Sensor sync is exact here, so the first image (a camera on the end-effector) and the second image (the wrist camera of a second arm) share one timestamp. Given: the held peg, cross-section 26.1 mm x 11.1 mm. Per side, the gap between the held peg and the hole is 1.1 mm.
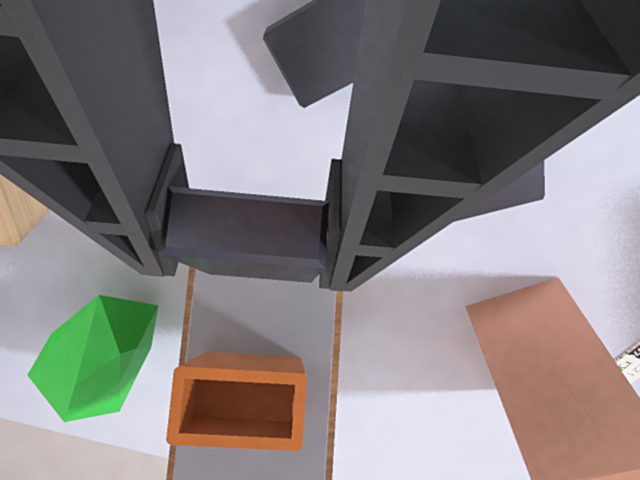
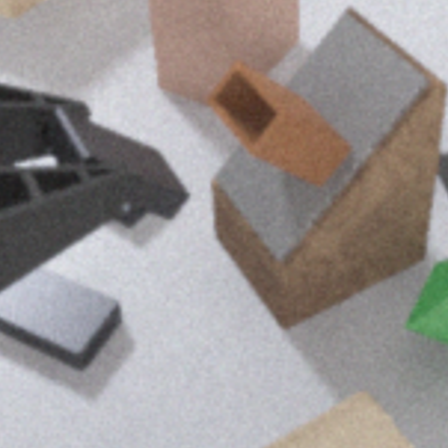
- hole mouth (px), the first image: (237, 408)
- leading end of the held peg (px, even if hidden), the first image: (263, 258)
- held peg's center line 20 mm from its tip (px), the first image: (257, 248)
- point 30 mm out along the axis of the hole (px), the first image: (219, 444)
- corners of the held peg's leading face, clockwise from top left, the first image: (219, 237), (309, 245), (306, 278), (215, 270)
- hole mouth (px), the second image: (244, 105)
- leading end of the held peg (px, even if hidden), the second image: (167, 185)
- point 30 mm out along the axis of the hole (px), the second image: (185, 74)
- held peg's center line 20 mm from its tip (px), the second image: (125, 169)
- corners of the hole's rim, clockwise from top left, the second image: (236, 69), (278, 113), (253, 145), (213, 98)
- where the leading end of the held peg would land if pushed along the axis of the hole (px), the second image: (171, 187)
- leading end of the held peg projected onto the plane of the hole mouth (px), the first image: (263, 258)

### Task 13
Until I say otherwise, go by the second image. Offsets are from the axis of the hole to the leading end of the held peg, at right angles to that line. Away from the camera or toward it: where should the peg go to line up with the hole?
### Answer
Toward it

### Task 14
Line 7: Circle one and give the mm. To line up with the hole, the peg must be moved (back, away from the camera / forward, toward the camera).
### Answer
Forward, toward the camera, 15.9 mm

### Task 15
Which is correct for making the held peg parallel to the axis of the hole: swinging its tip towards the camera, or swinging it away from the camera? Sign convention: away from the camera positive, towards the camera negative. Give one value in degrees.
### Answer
0
